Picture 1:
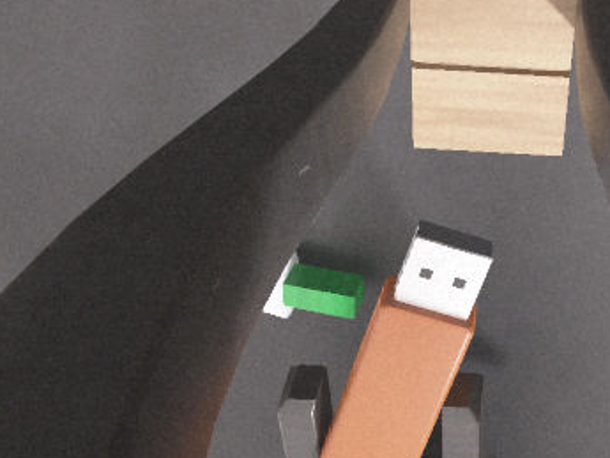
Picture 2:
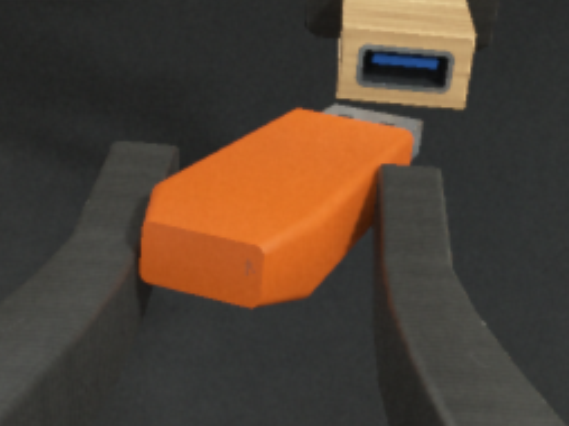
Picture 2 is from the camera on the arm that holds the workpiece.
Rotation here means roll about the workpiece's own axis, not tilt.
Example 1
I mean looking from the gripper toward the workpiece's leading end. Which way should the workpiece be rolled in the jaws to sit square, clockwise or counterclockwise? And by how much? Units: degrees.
2 degrees counterclockwise
